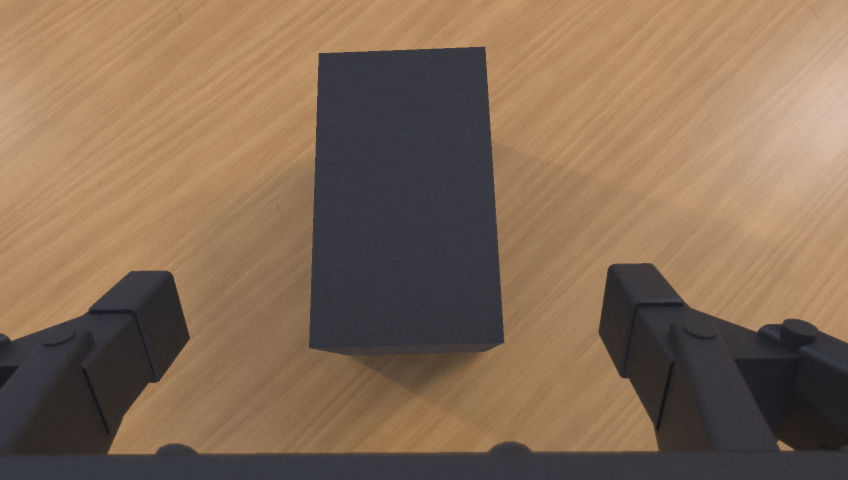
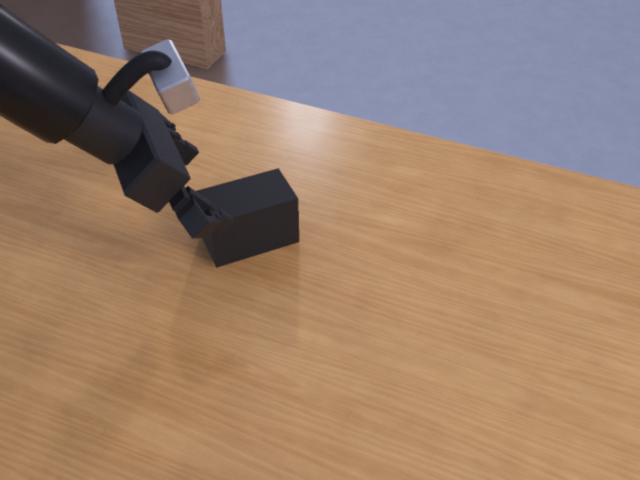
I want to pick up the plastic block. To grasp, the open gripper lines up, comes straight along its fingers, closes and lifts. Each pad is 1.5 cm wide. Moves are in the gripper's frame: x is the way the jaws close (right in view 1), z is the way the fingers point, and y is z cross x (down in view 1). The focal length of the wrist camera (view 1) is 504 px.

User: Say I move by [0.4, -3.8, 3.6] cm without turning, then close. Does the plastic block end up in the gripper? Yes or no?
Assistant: No

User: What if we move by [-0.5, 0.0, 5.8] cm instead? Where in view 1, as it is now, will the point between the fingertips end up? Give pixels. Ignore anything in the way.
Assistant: [389, 204]

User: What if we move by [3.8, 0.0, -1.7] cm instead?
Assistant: [595, 354]

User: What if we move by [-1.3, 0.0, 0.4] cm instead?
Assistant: [329, 295]
